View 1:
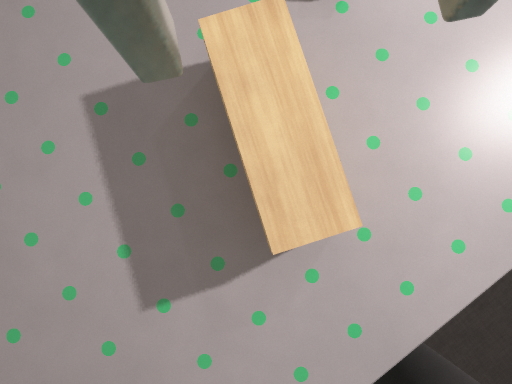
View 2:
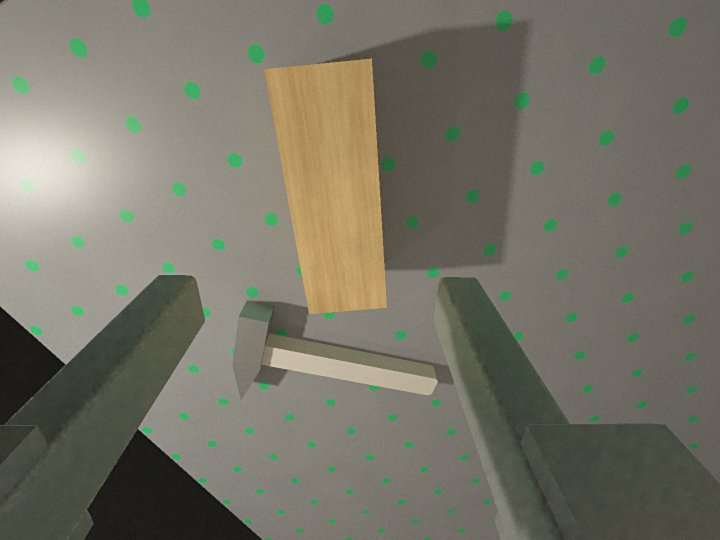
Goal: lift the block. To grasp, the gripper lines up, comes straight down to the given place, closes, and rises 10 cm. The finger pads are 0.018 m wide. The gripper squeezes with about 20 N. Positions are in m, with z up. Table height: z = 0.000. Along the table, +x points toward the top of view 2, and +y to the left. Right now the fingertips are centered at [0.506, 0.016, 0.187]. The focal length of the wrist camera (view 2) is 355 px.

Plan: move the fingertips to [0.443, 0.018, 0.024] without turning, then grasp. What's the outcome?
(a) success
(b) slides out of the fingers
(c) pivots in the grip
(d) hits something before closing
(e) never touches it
a

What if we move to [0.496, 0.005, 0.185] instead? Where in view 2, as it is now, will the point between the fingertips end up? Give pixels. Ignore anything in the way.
[355, 321]

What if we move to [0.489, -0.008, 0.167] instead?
[387, 309]

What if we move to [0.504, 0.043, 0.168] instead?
[249, 276]
